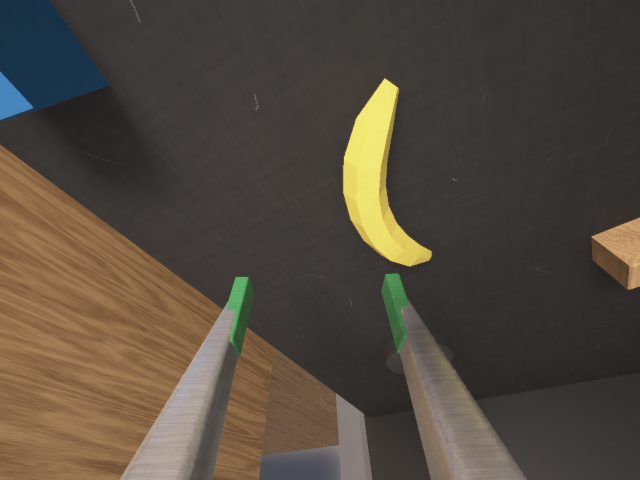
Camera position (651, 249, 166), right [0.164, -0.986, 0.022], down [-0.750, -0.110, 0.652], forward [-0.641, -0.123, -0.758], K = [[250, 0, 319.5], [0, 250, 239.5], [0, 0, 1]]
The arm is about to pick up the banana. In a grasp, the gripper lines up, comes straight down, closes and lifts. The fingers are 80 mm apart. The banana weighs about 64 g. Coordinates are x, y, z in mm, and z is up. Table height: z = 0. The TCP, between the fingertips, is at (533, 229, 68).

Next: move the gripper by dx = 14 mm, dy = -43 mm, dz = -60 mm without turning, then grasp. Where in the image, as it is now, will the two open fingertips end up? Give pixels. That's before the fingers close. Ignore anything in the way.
(322, 217) and (425, 215)

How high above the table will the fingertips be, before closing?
7 mm

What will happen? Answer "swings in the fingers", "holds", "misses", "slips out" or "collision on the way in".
holds

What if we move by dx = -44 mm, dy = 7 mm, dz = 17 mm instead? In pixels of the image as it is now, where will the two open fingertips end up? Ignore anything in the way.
(236, 347) and (356, 344)

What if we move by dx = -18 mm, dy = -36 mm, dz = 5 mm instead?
(307, 313) and (428, 310)

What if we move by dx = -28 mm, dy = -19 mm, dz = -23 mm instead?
(283, 287) and (388, 284)

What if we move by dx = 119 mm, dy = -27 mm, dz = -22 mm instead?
(331, 48) and (538, 46)
